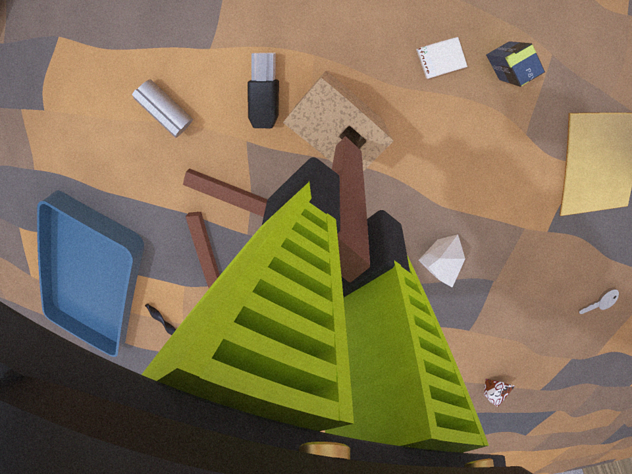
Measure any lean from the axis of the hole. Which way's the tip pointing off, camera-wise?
Away from the camera.
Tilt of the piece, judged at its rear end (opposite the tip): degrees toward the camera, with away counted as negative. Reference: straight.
2°
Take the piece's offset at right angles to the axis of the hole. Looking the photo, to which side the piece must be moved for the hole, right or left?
Right
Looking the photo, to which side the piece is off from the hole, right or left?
Left
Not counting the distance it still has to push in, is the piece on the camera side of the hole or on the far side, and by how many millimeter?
On the far side, 2 mm.
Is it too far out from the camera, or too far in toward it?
Too far out from the camera, 2 mm.
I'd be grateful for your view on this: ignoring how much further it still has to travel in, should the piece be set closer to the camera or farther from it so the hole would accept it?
closer
